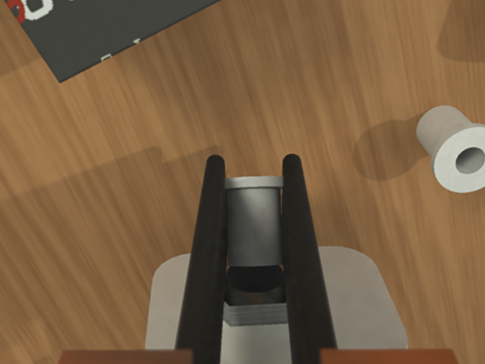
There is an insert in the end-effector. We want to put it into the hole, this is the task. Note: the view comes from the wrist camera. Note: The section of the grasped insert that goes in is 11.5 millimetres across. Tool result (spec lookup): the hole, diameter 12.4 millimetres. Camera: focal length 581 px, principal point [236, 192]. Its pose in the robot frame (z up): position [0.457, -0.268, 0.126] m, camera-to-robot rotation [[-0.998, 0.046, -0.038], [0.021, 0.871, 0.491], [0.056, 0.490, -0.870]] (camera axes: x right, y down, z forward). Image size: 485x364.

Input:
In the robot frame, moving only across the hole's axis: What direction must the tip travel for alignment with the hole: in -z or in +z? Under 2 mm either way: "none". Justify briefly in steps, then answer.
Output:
Move right ≈ -0.2 mm, along [-1.00, 0.00, 0.08]
Move away from the camera ≈ 1.3 mm, along [-0.08, 0.00, -1.00]
z: -0.2 × 0.08 + 1.3 × -1.0 = -1.3 mm
=> none
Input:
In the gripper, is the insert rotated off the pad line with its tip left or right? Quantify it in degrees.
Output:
1 degree right
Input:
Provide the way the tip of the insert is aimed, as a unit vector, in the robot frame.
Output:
[0.01, 0.84, 0.54]
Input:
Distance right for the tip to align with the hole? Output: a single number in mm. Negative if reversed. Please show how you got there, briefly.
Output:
Tip at [255, 264], hole at [255, 273]
Gap along the axis ≈ 3.3 mm
Pushed straight in, it lands at [255, 276]
Its miss has a component of 0.8 px right
Scale that way ≈ 4.7 px/mm
Offset = 0.8 / 4.7 = 0.2 mm
=> -0.2
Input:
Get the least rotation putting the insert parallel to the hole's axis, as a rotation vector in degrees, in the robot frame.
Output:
[-33, 0, 1]
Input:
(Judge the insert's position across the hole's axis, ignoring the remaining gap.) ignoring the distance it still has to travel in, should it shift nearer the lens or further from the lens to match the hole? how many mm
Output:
further from the lens, 1.3 mm
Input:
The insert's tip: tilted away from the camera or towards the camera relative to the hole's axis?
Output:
Towards
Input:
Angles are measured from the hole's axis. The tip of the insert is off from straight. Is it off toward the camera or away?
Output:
toward
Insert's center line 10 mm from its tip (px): [254, 216]
